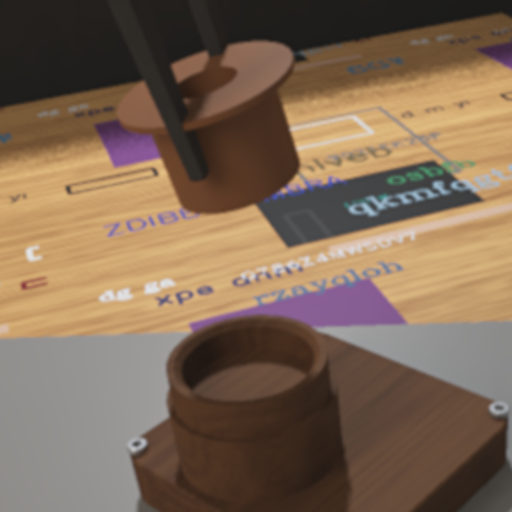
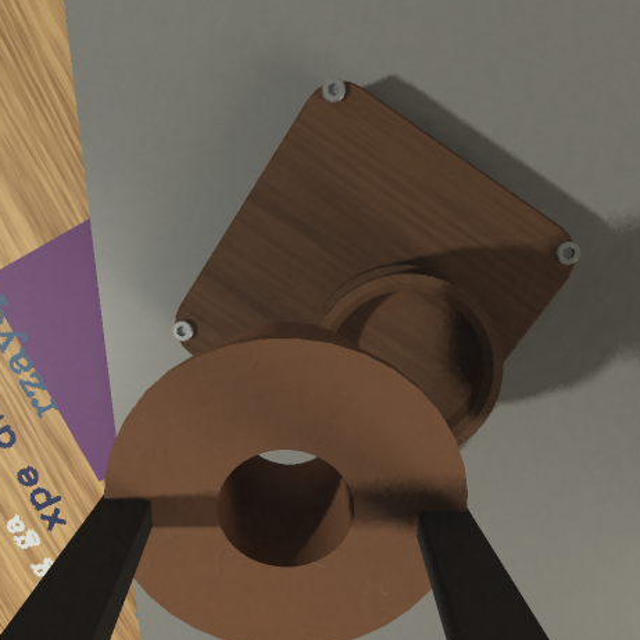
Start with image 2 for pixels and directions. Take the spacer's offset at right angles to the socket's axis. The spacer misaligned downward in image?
Yes

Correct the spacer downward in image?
No

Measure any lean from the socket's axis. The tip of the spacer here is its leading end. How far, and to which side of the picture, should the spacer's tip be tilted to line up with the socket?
5° to the right

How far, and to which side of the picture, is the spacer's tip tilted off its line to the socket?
5° to the left

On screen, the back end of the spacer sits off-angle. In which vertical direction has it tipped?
Down

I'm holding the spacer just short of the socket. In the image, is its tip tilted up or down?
Up

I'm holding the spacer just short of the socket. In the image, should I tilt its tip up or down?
Down

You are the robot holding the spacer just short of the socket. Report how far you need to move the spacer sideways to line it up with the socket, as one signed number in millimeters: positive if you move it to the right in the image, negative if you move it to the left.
+25.8 mm
